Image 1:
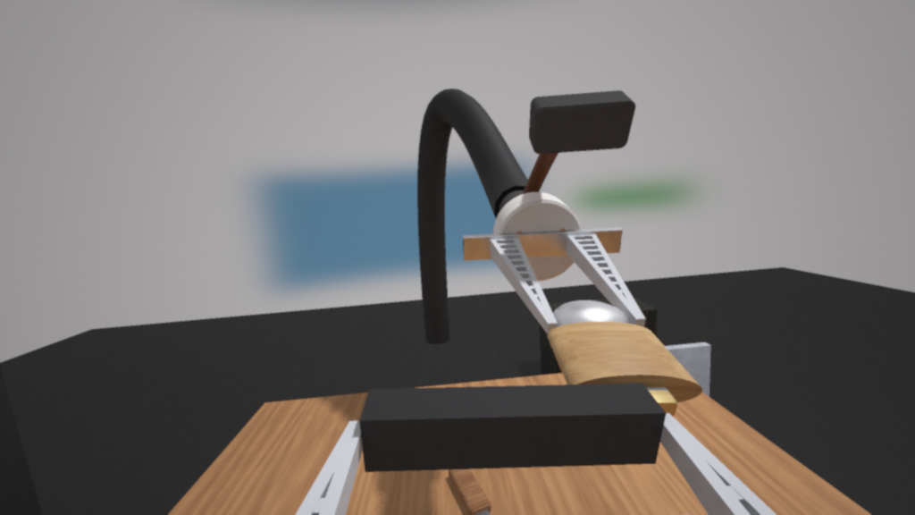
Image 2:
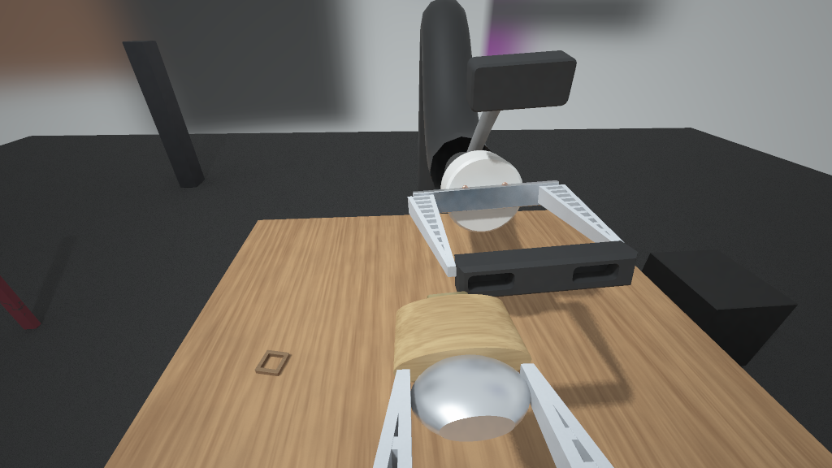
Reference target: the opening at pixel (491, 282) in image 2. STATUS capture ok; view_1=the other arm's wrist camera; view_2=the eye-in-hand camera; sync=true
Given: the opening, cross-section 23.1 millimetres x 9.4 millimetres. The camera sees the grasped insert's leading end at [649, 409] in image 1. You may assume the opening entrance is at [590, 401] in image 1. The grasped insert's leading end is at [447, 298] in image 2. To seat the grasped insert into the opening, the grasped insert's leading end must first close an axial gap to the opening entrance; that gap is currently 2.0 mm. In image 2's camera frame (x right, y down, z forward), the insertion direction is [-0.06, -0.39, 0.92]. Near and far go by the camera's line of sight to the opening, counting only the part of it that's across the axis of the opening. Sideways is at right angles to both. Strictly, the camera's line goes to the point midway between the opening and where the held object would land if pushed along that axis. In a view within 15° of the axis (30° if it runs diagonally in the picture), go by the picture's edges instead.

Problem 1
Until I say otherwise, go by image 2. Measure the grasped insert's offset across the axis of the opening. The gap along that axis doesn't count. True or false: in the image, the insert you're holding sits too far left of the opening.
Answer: True
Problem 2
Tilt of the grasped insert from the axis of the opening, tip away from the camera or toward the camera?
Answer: away
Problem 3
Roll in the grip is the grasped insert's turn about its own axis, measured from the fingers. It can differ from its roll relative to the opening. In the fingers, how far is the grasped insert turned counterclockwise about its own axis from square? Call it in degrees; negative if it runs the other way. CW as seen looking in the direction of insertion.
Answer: 4
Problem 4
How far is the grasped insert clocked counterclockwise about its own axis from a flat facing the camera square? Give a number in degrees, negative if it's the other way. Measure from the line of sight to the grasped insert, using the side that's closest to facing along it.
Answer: -8
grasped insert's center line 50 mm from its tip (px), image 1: [597, 331]
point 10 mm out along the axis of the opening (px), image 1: [580, 383]
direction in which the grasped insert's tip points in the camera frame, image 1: [0.02, 0.36, -0.93]
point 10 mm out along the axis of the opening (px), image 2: [496, 294]
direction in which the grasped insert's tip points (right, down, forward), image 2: [-0.04, -0.34, 0.94]
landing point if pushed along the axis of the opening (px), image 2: [446, 296]
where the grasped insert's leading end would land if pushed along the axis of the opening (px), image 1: [652, 414]
